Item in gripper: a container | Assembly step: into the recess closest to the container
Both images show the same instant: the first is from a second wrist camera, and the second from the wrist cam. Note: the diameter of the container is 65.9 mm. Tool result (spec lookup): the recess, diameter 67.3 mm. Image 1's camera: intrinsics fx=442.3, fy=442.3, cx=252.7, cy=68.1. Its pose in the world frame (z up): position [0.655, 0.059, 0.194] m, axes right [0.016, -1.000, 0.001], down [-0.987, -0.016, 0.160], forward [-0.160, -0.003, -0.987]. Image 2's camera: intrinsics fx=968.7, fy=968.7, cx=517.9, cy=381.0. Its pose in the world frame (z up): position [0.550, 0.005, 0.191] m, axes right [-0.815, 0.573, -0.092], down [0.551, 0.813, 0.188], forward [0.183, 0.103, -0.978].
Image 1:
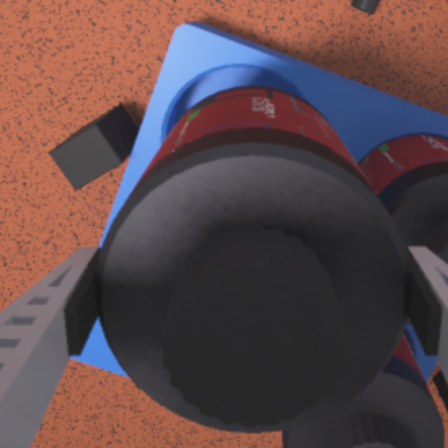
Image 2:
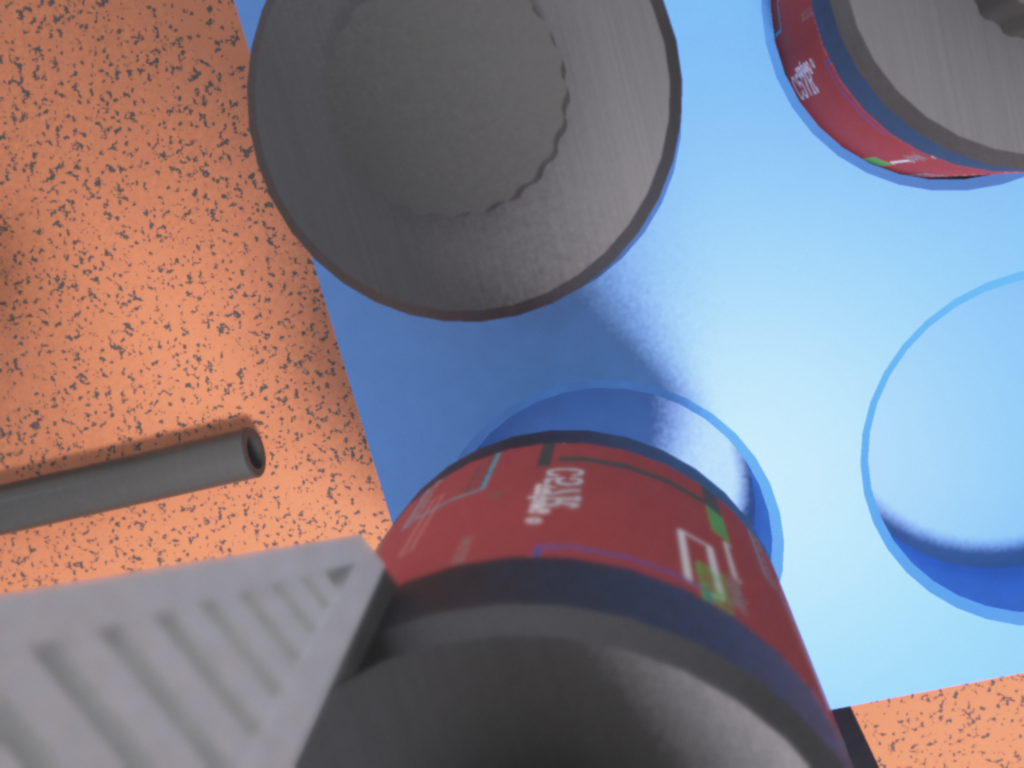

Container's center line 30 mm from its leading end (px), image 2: (561, 728)
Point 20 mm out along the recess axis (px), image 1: (238, 157)
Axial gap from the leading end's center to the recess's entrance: 43 mm
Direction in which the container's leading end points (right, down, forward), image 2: [0.10, -0.20, 0.97]
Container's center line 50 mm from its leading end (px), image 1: (253, 255)
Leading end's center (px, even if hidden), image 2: (572, 626)
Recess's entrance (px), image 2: (605, 551)
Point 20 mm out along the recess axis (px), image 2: (605, 590)
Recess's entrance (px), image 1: (239, 141)
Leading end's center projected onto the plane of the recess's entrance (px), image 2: (580, 533)

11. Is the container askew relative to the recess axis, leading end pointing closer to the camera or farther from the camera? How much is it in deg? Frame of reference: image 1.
Farther, 1°

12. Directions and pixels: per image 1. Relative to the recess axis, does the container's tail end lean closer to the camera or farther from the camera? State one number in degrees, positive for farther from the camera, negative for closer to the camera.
-1

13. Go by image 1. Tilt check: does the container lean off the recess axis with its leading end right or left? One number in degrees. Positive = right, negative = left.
0

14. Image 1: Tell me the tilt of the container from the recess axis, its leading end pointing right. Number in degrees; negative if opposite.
0
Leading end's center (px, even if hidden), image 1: (252, 175)
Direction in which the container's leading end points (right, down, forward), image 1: [0.00, -0.14, 0.99]

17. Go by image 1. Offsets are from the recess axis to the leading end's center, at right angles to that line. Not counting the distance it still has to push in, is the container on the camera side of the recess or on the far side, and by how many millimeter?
On the camera side, 2 mm.
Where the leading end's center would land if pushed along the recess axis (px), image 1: (252, 137)

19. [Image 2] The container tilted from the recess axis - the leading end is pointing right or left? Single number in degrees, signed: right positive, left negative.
1

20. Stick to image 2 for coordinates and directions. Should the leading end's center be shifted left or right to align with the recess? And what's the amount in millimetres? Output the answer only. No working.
Right, 5 mm

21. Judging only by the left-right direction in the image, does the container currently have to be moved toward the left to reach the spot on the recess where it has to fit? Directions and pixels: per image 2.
No

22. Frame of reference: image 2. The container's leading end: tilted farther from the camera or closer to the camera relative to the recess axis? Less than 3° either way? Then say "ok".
ok
